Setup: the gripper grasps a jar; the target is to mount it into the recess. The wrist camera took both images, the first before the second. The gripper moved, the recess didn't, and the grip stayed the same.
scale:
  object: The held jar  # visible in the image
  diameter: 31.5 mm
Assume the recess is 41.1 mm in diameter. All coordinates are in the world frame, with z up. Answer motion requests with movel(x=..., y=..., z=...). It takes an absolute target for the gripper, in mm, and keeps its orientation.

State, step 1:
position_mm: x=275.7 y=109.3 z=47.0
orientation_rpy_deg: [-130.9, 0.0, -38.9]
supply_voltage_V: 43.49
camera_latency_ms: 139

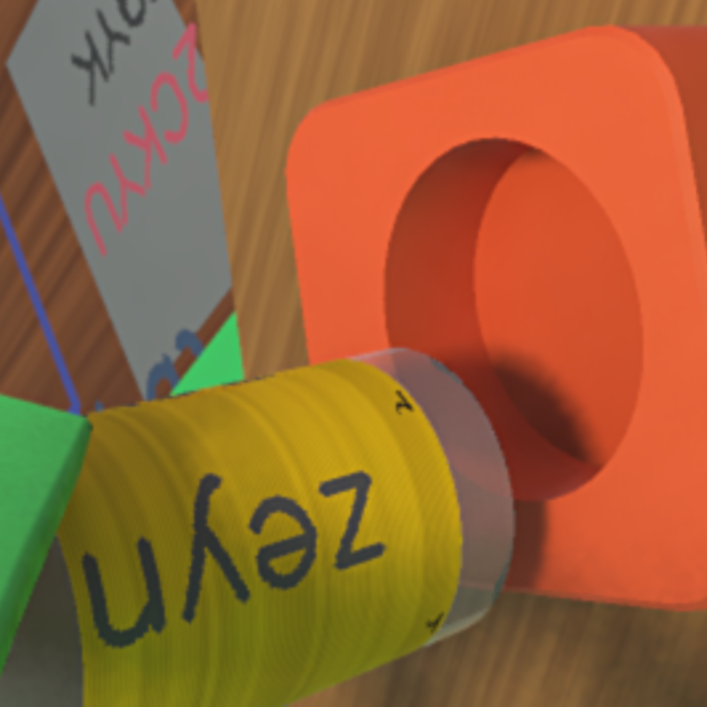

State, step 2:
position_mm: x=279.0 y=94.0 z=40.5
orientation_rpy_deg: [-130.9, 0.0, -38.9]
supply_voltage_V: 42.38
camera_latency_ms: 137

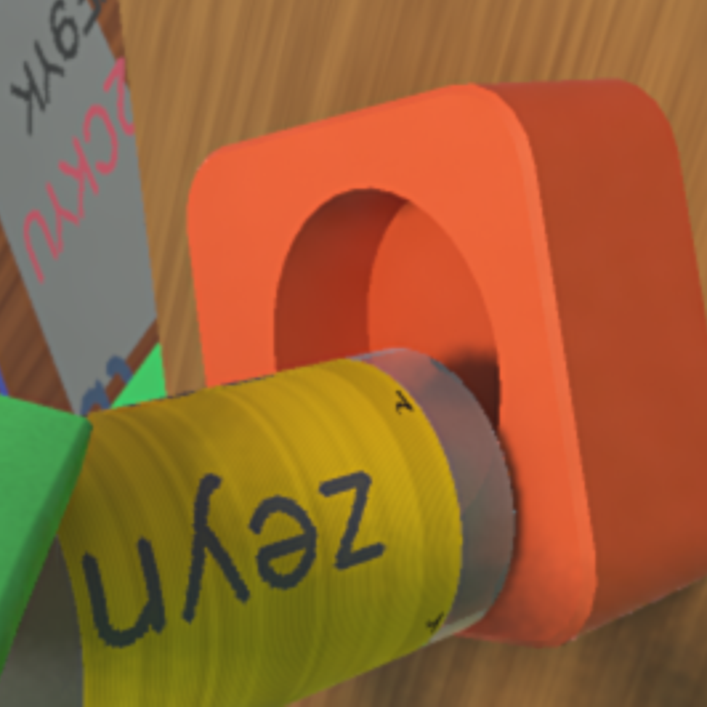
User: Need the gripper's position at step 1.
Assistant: x=275.7 y=109.3 z=47.0
